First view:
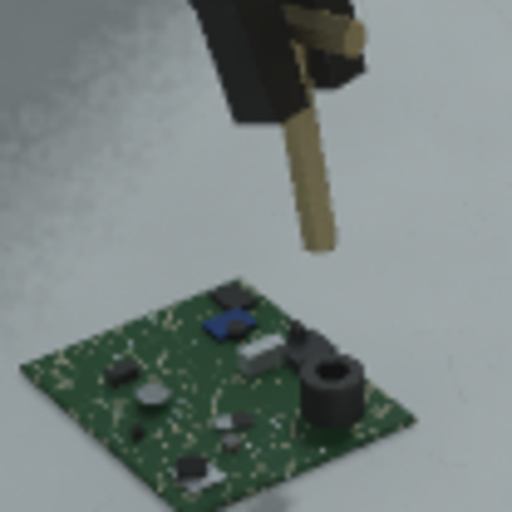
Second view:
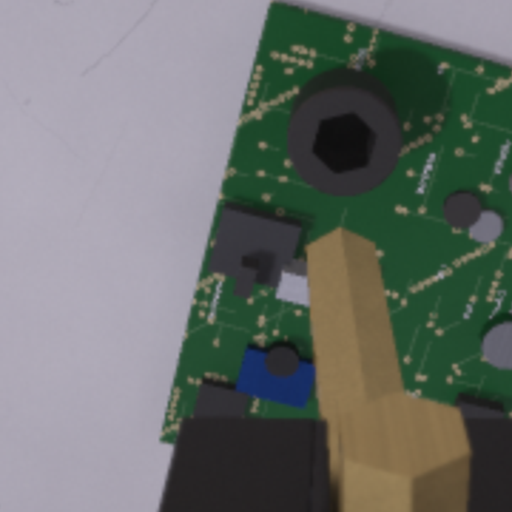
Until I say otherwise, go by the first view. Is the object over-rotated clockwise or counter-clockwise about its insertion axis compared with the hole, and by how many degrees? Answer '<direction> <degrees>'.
counter-clockwise 16
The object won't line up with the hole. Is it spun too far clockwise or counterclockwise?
It's spun 16° too far counterclockwise.
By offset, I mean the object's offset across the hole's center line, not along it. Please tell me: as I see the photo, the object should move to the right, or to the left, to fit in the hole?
To the right
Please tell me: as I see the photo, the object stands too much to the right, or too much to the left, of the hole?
Too much to the left
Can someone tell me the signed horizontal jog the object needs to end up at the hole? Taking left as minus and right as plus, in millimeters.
+2 mm
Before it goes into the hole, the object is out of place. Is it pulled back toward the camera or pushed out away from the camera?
Pushed out
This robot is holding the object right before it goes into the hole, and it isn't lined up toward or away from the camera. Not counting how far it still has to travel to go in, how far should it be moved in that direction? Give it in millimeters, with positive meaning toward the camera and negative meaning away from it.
+2 mm
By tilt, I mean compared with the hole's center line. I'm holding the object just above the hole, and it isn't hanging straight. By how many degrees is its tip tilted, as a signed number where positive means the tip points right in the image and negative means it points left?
7°
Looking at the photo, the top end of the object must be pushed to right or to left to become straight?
right
